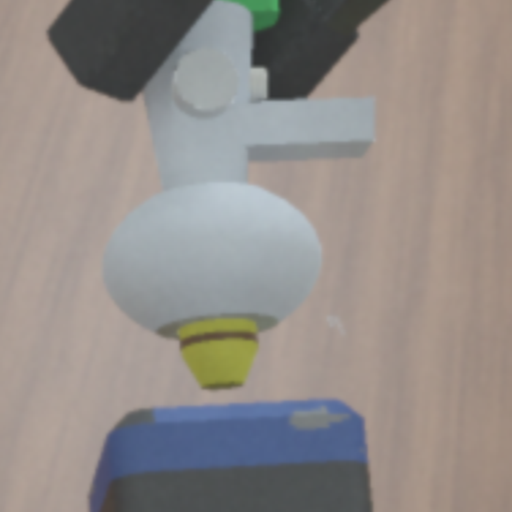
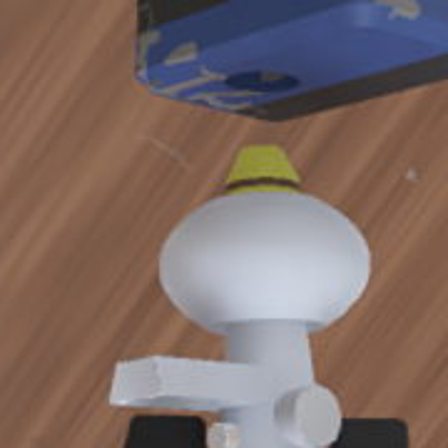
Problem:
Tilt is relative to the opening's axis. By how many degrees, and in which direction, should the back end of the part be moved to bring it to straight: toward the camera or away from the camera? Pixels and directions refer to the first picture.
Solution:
3°, away from the camera
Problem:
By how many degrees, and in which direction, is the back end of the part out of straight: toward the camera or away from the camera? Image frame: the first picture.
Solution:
3°, toward the camera
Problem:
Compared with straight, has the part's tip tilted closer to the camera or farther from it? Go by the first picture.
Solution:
Farther from the camera.
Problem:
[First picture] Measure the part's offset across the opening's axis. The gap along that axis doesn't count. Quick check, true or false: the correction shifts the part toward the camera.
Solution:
True
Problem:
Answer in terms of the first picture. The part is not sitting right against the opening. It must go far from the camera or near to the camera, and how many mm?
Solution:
Near to the camera, by 1 mm.
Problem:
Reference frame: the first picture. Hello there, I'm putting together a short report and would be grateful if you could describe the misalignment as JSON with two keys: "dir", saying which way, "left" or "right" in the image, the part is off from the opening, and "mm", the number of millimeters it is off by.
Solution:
{"dir": "left", "mm": 1}
